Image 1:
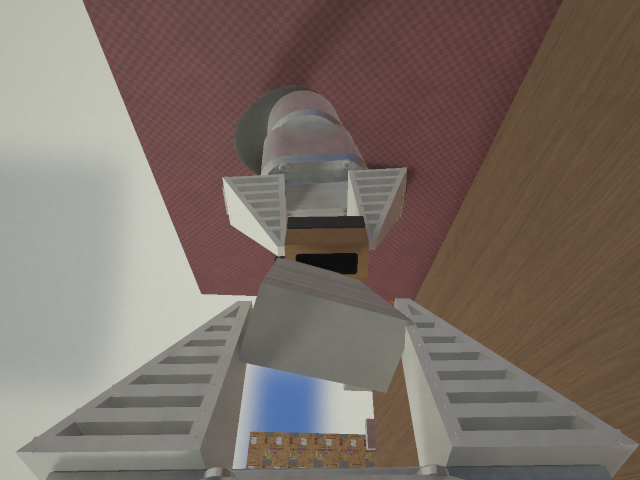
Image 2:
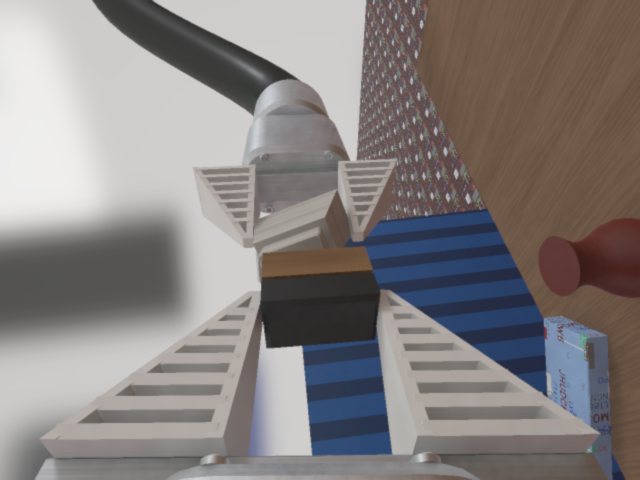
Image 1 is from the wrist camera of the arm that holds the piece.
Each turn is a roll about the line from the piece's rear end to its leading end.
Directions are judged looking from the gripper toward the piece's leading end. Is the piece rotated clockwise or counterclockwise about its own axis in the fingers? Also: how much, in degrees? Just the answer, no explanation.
19° clockwise
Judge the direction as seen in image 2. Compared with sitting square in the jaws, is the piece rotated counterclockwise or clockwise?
counterclockwise
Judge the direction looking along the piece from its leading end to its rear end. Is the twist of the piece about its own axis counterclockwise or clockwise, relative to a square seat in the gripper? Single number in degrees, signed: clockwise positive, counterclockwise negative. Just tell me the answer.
-19
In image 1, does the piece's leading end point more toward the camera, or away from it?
away
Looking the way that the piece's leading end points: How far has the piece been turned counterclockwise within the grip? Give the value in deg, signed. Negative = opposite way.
-19
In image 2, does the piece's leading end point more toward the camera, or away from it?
toward
